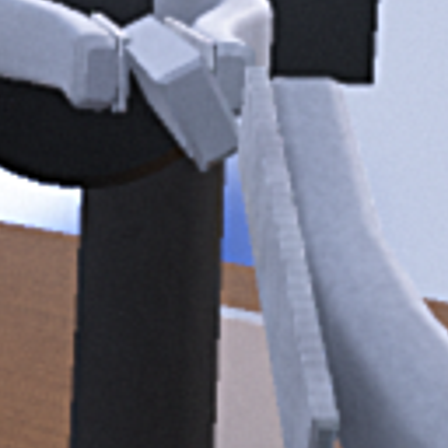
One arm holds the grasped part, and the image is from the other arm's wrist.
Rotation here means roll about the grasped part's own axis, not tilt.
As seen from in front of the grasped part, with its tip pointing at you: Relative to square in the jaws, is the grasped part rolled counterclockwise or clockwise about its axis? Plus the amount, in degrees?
counterclockwise, 31°
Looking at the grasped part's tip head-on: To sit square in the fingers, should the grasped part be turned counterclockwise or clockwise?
clockwise
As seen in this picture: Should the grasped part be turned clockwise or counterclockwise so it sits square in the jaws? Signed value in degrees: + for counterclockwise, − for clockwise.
-31
